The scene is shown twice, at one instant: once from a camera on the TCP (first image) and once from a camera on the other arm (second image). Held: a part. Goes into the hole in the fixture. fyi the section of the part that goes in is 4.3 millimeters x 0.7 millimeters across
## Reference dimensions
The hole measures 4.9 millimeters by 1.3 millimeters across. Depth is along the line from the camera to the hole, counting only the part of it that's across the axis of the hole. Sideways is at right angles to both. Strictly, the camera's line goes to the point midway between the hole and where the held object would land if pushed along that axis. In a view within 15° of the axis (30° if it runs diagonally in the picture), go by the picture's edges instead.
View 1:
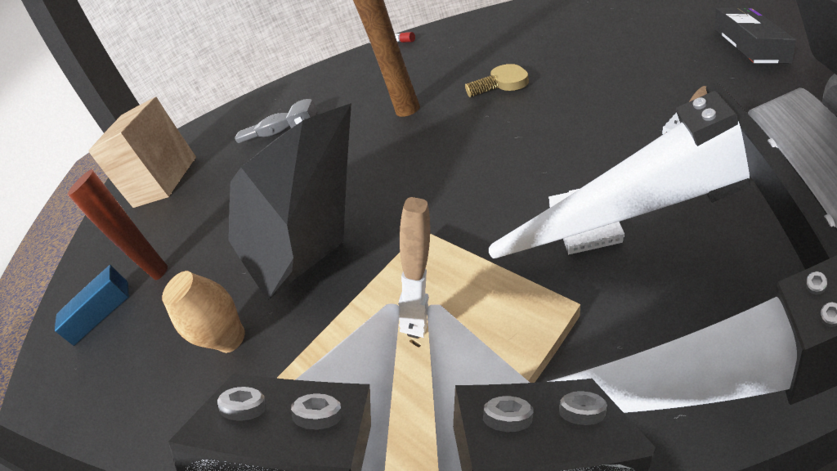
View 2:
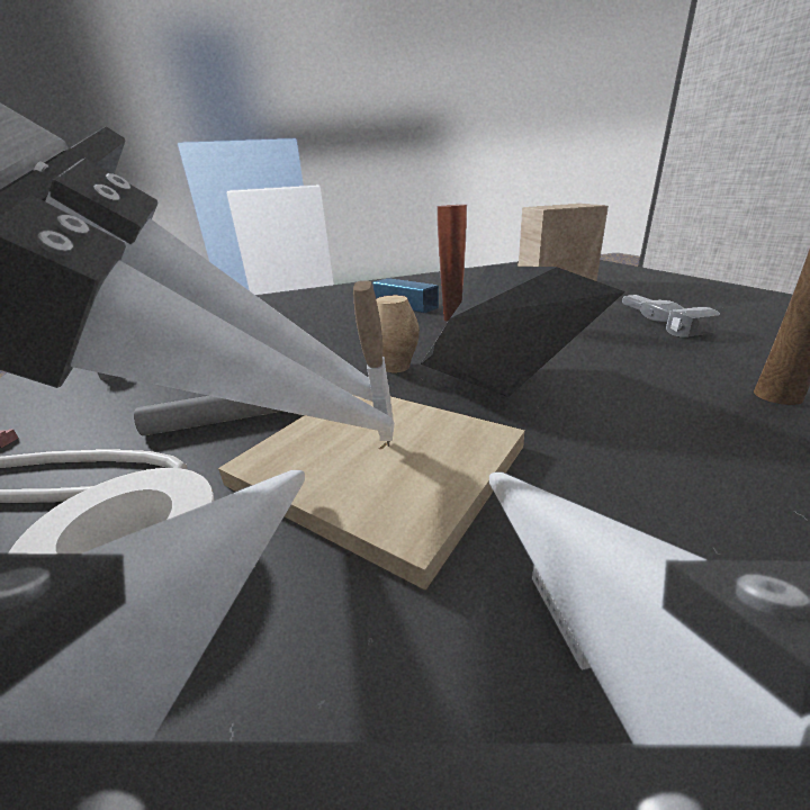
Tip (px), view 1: [413, 336]
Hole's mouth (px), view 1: [415, 343]
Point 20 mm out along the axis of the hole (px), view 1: [397, 313]
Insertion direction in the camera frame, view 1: [0.28, 0.67, 0.69]
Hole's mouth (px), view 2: [383, 445]
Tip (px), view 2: [389, 442]
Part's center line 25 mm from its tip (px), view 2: [381, 396]
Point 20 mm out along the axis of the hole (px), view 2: [379, 399]
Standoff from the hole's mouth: 0.7 mm
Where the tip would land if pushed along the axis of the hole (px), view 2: [389, 444]
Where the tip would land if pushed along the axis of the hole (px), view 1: [413, 337]
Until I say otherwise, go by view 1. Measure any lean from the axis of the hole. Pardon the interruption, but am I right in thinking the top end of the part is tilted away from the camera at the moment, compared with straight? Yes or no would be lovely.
No
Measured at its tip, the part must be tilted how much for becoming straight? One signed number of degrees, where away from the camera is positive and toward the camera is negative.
-12°
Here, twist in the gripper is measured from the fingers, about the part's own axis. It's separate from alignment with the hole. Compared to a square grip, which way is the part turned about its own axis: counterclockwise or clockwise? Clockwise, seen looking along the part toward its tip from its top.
Clockwise
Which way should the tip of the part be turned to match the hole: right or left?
Right
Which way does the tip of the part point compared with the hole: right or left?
Left
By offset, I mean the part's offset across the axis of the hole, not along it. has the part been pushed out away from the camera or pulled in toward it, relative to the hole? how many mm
pushed out away from the camera, 2.3 mm
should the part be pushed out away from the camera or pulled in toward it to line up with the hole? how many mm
pulled in toward the camera, 2.3 mm
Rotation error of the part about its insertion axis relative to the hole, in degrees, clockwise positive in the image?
-27
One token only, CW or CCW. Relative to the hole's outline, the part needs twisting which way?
CW
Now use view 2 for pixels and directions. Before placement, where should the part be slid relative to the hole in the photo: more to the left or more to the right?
It should be slid more to the left.
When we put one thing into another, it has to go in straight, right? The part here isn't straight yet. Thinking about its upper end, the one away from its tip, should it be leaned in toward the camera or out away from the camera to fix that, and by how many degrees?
Out away from the camera, 17 degrees.
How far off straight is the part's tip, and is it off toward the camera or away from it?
17°, away from the camera
